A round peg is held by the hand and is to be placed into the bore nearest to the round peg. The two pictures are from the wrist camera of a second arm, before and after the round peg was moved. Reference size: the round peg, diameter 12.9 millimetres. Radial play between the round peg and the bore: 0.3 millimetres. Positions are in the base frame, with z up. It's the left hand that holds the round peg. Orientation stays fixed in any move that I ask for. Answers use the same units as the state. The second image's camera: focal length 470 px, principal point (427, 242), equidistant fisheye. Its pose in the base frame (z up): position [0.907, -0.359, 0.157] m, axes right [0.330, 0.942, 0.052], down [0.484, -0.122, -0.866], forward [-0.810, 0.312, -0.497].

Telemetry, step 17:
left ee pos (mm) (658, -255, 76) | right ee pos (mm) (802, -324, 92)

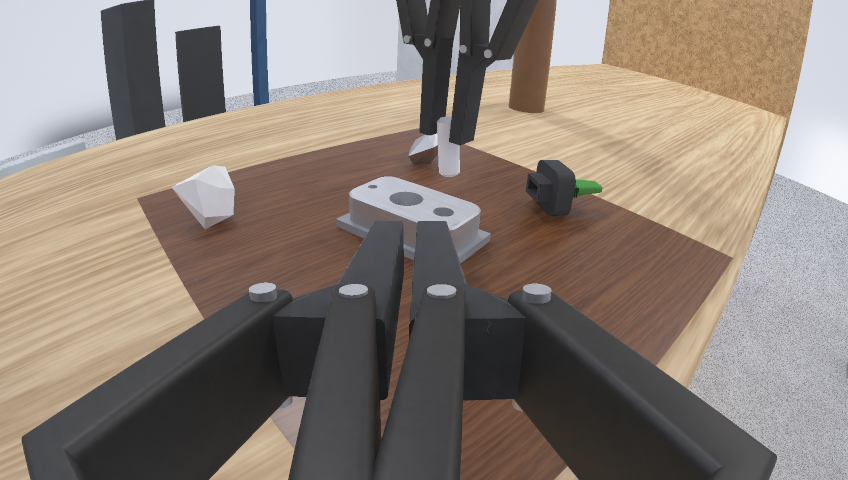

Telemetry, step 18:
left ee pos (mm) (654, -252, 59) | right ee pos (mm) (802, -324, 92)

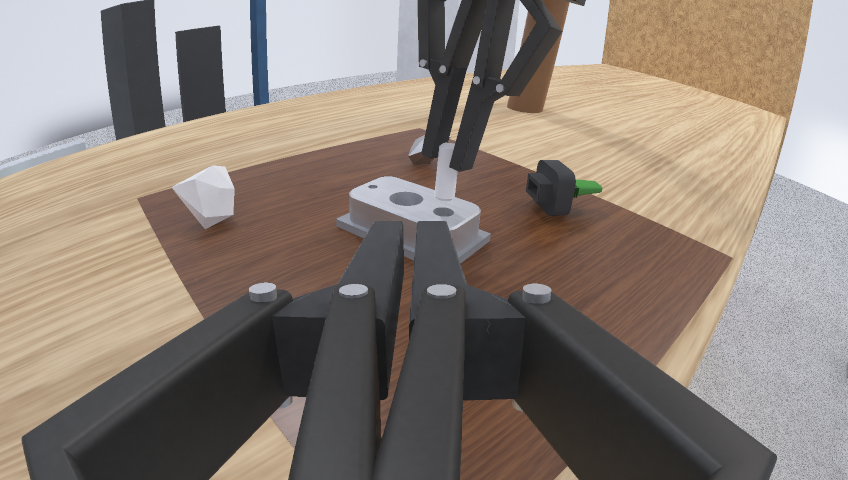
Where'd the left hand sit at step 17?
(658, -255, 76)
